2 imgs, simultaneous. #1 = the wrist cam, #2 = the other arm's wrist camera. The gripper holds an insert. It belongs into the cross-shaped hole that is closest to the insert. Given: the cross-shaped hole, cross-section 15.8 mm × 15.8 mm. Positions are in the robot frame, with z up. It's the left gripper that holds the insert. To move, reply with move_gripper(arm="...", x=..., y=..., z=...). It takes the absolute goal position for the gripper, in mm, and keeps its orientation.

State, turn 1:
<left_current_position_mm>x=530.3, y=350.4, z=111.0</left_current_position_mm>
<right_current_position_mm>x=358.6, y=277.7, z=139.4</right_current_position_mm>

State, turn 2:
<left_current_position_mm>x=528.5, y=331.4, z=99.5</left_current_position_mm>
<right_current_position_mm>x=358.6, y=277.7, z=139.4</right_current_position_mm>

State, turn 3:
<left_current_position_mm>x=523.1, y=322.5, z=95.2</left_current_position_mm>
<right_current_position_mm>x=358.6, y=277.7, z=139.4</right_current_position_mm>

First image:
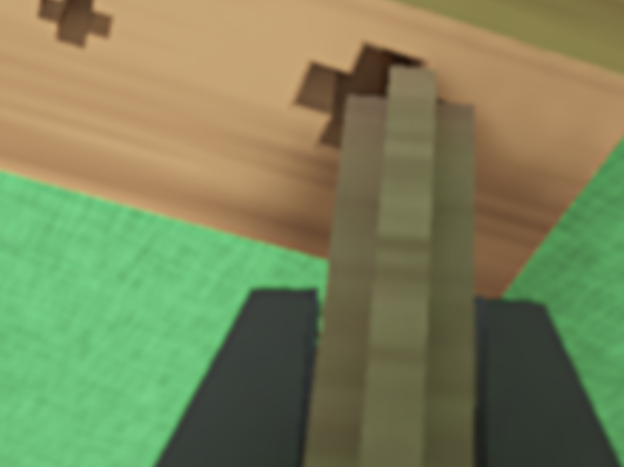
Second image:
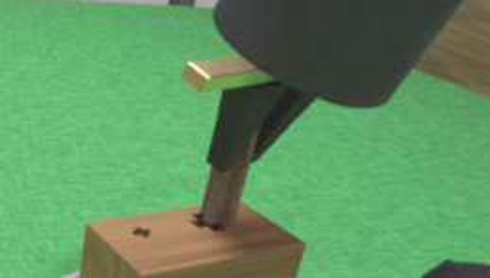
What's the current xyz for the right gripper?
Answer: x=358.6, y=277.7, z=139.4
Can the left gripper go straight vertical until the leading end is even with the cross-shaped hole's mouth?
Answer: move_gripper(arm="left", x=523.1, y=322.5, z=94.8)
